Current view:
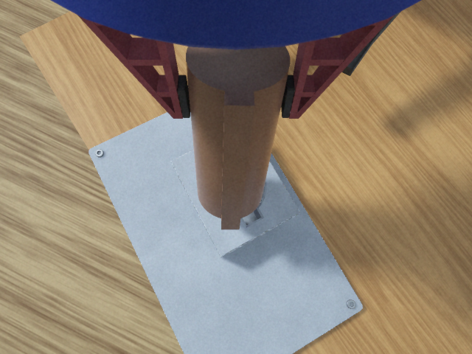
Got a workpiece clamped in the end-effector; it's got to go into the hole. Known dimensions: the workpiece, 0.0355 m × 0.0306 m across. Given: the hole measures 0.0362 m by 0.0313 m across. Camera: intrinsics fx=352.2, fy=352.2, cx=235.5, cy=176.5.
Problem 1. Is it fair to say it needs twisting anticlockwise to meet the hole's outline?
Yes
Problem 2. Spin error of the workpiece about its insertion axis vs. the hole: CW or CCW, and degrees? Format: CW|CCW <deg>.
CW 29
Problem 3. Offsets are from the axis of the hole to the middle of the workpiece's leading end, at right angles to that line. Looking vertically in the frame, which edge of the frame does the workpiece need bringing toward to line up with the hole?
The top edge
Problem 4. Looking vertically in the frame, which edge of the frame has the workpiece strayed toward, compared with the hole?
The bottom edge
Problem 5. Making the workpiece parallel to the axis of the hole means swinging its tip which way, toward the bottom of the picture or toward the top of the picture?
Up
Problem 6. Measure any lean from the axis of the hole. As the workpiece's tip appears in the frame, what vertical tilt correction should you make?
Tip tilted up
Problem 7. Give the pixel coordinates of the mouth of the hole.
(234, 186)
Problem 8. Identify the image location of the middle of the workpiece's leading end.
(230, 190)
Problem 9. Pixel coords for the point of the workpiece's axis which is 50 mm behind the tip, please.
(234, 116)
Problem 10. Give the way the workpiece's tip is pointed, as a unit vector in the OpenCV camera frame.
[-0.05, 0.55, 0.83]
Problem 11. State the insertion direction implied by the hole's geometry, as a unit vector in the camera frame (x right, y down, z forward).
[-0.04, 0.25, 0.97]
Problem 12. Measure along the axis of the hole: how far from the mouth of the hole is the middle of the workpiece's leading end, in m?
Hard to tell from nearly end-on: roughly 0.0080 to 0.0280 m. A side view would help.
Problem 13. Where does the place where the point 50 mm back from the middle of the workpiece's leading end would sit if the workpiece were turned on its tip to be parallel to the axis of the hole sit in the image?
(234, 158)
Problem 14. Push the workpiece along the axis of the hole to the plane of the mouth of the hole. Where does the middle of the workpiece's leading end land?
(229, 197)
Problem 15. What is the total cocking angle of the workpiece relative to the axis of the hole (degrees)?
19 deg
